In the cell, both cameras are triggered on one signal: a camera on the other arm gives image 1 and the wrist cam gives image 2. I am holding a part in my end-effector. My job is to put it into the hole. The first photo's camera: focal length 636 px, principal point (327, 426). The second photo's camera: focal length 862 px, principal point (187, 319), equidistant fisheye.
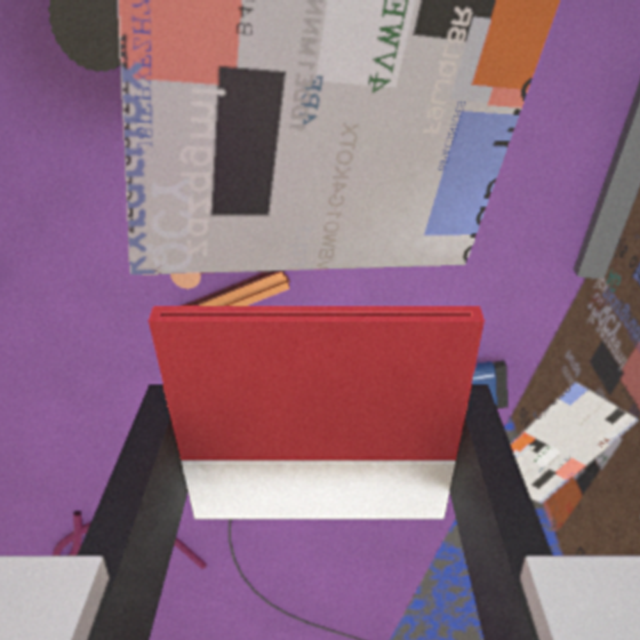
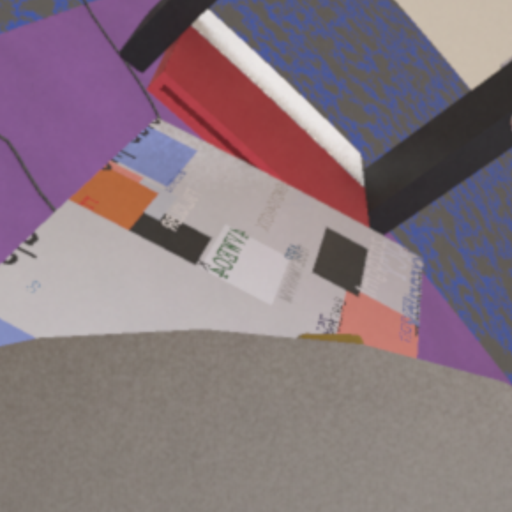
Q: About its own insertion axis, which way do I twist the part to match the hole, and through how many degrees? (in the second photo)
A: Clockwise, through 20 degrees.

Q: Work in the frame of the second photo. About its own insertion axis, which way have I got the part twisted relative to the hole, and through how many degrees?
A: Counterclockwise, through 20 degrees.

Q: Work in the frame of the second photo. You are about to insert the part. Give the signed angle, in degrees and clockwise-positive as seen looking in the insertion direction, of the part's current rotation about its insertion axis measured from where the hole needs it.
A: -20°

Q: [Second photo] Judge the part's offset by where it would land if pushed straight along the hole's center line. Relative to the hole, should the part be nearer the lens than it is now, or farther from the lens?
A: Farther

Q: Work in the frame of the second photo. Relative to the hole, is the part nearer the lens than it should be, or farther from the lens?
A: Nearer

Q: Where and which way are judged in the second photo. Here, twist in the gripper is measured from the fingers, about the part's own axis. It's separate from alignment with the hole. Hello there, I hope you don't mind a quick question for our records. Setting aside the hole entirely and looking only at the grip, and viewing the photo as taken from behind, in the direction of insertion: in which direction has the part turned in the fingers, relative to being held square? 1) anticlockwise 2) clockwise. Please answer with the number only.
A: 2

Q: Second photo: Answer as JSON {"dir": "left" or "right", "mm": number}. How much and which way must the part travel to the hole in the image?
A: {"dir": "left", "mm": 5}

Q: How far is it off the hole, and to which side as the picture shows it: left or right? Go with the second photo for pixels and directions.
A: 5 mm to the right

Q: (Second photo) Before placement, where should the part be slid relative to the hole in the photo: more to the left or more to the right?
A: It should be slid more to the left.

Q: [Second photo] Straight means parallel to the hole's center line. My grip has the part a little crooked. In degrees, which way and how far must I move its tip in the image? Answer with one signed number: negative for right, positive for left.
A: 8°

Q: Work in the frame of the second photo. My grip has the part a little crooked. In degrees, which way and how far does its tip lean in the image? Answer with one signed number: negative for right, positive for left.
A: -8°

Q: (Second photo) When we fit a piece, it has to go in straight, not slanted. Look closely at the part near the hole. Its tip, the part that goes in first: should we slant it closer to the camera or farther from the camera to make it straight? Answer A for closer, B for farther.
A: A

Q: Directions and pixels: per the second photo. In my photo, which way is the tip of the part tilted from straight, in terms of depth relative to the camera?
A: Away from the camera

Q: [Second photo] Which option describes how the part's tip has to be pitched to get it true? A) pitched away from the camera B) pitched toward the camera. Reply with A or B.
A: B
